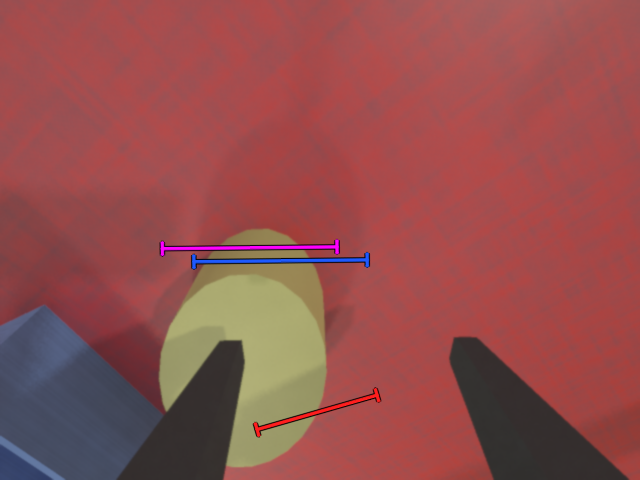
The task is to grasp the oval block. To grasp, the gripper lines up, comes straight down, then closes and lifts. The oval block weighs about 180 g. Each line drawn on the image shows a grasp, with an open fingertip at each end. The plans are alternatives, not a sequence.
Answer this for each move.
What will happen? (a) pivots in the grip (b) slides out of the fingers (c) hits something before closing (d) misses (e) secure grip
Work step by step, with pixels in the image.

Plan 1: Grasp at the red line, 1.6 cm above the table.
Open fingertips: (257, 429) and (377, 395)
Way in: a finger hits the oval block at (237, 463).
Answer: c

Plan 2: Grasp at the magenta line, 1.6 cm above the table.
Open fingertips: (162, 248) and (337, 246)
Way in: clear.
The fingers overlap it by 1.9 cm from their tips.
They meet a corner or a slope.
That's too steep for friction to hold.
Answer: b
